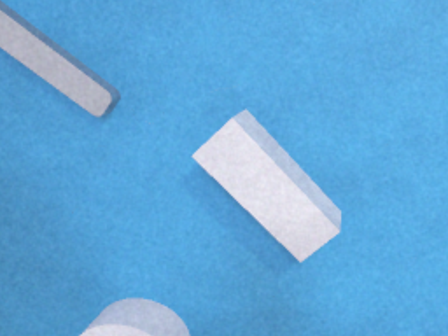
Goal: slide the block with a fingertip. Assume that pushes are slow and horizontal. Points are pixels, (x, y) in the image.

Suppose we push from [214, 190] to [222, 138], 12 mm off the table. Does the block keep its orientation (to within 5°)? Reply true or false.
false
